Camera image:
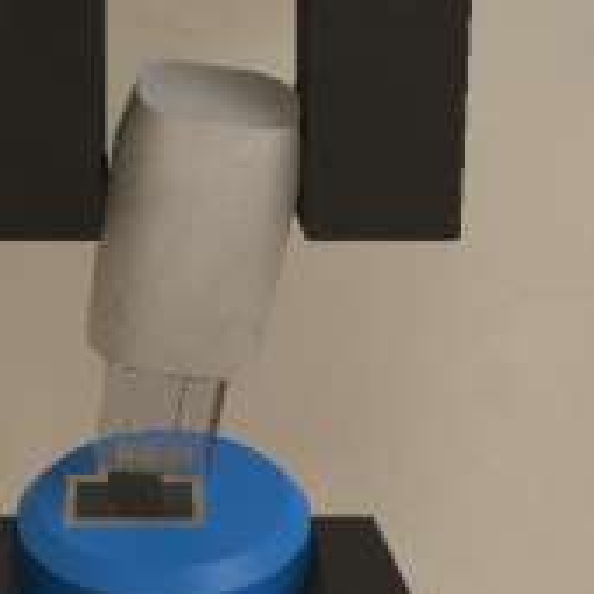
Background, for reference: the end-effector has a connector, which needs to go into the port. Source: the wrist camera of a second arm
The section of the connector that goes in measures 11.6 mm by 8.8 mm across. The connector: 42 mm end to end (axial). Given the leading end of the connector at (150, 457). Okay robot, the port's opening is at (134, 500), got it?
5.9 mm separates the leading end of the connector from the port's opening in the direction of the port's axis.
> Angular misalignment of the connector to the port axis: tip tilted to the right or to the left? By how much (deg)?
left, 9°
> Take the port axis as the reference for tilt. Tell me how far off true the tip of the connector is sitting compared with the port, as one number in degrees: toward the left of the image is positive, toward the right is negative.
9°
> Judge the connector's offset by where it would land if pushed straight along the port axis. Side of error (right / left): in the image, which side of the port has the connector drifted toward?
Right
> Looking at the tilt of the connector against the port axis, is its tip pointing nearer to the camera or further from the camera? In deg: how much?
further, 7°
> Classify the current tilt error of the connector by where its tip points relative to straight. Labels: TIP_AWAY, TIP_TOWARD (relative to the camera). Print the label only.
TIP_AWAY
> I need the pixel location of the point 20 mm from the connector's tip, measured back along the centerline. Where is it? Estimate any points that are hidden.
(180, 297)
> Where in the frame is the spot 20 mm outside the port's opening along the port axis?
(132, 332)
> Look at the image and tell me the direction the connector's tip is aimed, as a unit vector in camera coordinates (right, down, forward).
[-0.15, 0.79, 0.59]
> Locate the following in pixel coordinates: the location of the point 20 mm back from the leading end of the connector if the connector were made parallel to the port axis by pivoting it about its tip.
(149, 283)
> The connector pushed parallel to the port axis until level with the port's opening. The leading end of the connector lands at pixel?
(150, 504)
